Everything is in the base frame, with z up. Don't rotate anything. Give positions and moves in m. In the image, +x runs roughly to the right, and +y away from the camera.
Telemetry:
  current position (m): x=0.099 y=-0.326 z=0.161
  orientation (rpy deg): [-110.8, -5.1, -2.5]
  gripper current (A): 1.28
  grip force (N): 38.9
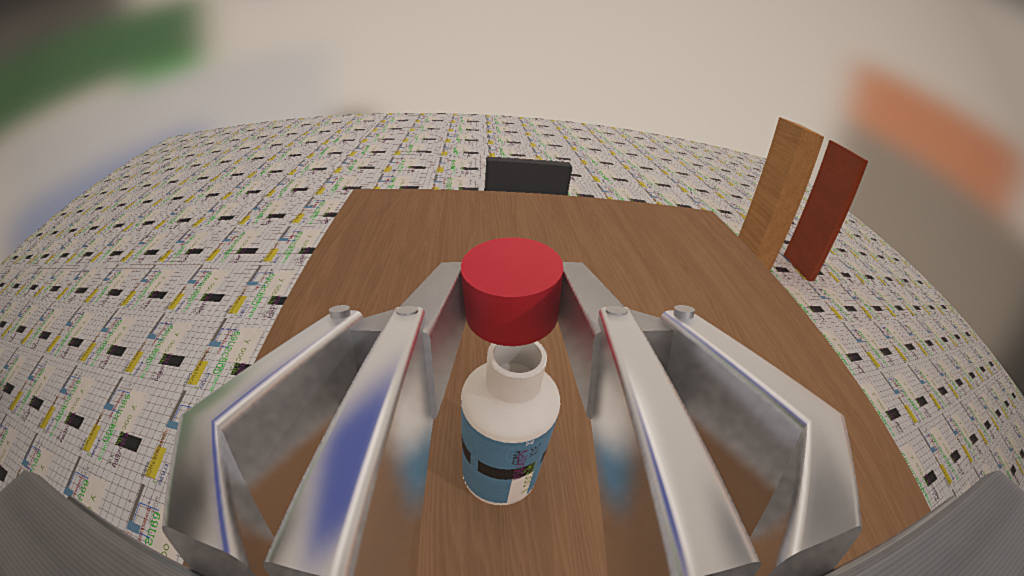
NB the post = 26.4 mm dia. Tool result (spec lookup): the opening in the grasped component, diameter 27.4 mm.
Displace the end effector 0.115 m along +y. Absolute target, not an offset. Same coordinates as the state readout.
x=0.099 y=-0.211 z=0.161
